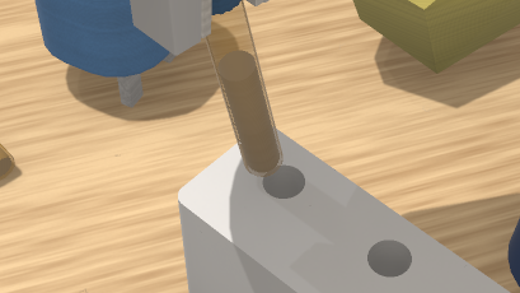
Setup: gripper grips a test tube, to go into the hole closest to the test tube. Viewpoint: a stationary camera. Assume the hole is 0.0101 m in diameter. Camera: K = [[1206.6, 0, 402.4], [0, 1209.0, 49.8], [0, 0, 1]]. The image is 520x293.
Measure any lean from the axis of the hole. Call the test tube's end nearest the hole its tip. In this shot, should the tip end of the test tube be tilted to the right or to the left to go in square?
It should be tilted to the left.

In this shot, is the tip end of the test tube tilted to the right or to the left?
It's tilted to the right.

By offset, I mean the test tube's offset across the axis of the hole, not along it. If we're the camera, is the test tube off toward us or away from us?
away from us

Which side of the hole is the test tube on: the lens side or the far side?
the far side

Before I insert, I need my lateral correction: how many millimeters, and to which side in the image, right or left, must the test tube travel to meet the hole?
5 mm, right

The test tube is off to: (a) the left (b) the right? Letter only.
a

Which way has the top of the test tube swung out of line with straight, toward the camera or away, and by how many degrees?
Toward the camera, 7.6°

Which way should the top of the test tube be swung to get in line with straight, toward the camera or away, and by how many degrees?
Away from the camera, 7.6°

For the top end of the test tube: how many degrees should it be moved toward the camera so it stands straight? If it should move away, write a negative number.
-7.6°
